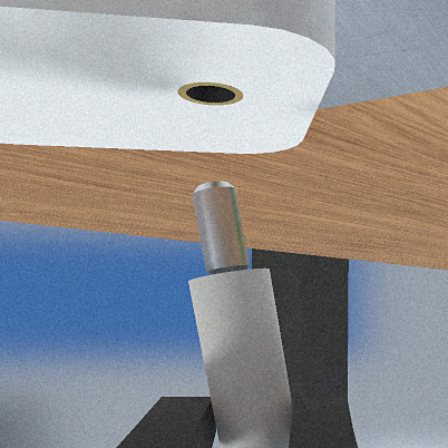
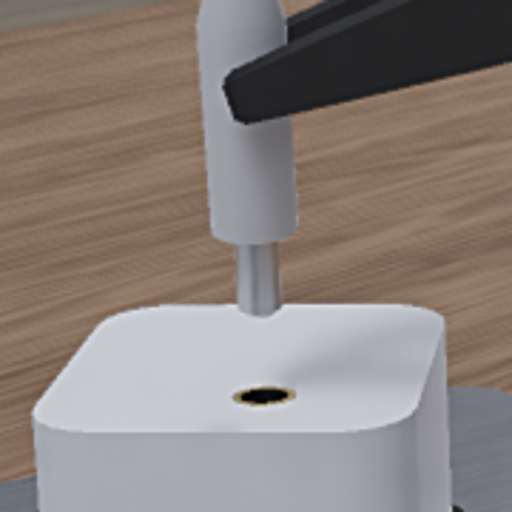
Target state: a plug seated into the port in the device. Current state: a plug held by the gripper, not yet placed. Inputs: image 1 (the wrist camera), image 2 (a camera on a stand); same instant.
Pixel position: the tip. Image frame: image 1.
(213, 185)
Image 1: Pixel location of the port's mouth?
(210, 94)
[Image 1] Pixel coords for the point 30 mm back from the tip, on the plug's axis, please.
(255, 421)
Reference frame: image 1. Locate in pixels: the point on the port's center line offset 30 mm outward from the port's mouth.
(217, 343)
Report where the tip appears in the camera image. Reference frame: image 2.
(260, 311)
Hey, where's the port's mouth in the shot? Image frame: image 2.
(264, 396)
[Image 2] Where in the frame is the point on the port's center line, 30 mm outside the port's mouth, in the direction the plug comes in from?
(251, 153)
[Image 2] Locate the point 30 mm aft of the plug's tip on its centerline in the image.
(244, 76)
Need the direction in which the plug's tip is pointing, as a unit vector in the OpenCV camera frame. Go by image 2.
[0.05, 0.94, 0.35]
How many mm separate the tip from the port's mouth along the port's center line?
10.6 mm
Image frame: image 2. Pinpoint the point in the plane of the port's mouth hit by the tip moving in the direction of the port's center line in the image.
(264, 396)
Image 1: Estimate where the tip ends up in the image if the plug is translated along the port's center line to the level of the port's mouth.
(210, 93)
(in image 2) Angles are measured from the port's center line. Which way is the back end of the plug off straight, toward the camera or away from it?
Toward the camera, by 9°.
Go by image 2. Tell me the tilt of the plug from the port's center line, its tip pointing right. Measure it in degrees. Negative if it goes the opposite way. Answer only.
1
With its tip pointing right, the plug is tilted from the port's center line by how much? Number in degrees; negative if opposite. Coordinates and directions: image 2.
1
